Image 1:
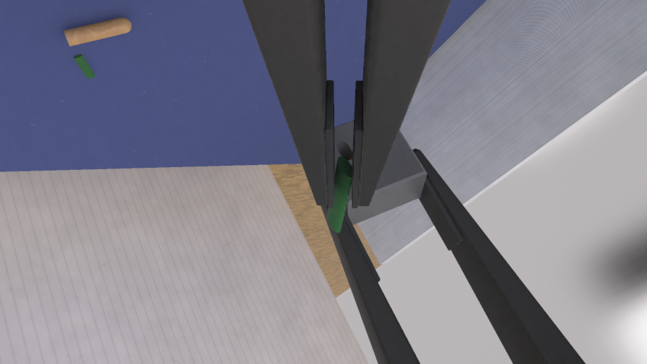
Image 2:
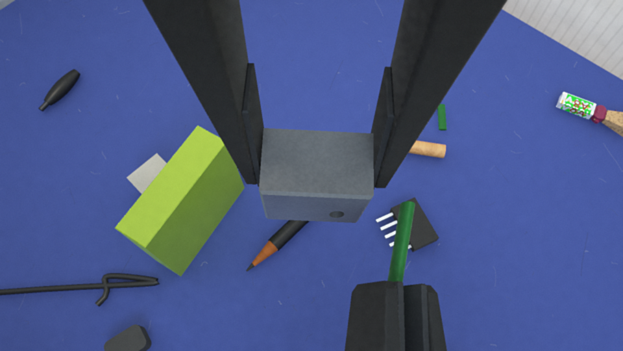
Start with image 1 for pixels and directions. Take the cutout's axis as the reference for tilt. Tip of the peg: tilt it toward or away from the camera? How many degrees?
Away, 7°
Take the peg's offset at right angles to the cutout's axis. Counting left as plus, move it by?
-4.0 mm
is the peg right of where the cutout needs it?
no
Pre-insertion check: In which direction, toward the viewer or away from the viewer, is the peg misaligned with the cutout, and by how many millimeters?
Toward the viewer, 29.1 mm
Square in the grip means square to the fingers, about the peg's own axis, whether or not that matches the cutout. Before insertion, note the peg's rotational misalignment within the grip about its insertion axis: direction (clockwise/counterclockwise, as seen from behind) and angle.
Counterclockwise, 26°
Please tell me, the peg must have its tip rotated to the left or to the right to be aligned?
To the right.
